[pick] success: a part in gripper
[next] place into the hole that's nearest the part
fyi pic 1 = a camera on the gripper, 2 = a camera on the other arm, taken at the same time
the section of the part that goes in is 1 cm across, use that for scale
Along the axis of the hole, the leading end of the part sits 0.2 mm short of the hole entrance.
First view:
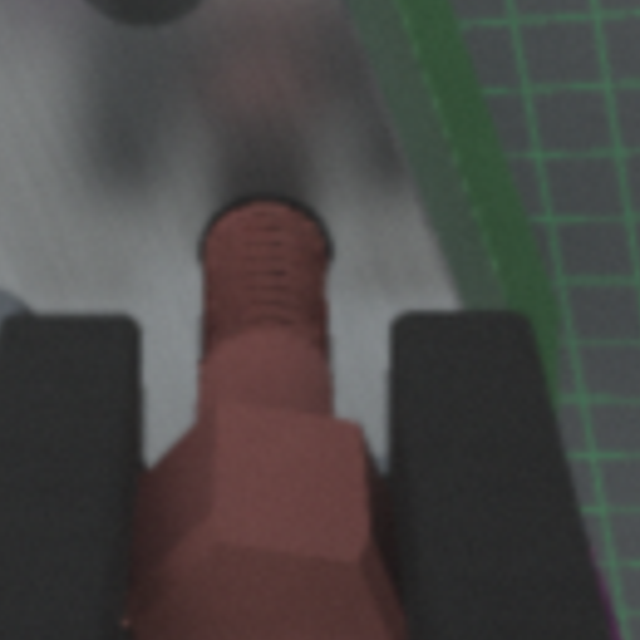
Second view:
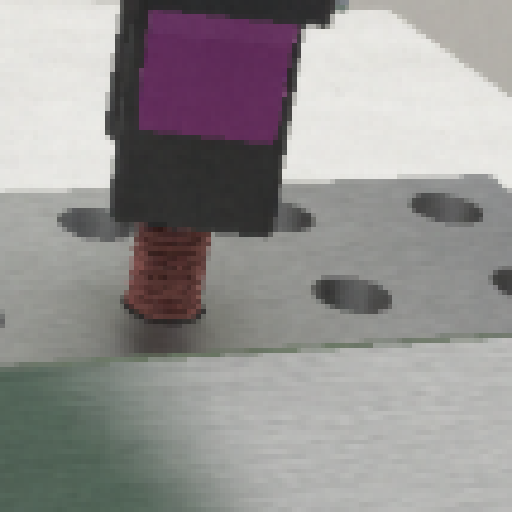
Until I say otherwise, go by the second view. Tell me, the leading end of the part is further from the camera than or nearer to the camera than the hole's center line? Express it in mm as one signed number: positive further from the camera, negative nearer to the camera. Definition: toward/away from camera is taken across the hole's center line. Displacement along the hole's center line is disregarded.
0
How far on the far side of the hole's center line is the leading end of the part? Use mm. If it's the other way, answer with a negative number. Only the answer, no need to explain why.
0
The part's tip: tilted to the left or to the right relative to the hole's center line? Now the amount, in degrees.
0 degrees
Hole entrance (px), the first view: [265, 252]
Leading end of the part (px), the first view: [264, 253]
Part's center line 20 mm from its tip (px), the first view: [265, 461]
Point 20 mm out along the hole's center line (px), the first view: [268, 459]
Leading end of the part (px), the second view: [163, 303]
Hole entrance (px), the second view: [162, 305]
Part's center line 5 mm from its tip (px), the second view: [167, 268]
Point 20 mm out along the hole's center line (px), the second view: [182, 162]
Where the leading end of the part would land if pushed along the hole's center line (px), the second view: [162, 305]
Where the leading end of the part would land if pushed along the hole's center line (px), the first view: [264, 251]
